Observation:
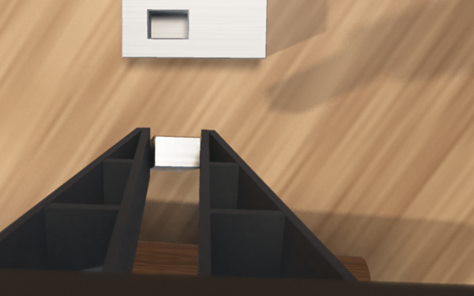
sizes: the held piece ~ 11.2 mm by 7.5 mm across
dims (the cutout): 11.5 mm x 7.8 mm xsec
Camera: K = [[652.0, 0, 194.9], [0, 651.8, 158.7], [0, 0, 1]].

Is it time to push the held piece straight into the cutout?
No. Swing the held piece's back end 8 degrees to the left and 11 degrees toward the bottom of the picture, pivoting on its bottom. Move the held piece 37.9 mm toward the top of the picture. Then slide it straight in.
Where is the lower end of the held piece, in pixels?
(165, 158)
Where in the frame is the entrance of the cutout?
(168, 24)
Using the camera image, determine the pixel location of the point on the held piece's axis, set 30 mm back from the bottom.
(177, 152)
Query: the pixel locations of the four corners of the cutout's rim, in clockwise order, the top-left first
(148, 10), (187, 10), (187, 38), (148, 37)
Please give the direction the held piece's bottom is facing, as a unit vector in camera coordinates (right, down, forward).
[-0.13, 0.05, 0.99]
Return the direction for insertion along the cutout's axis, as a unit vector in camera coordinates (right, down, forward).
[0.01, -0.14, 0.99]
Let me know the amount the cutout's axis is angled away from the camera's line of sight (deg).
4 degrees
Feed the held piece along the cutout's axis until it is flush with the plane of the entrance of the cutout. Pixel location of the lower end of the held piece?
(167, 152)
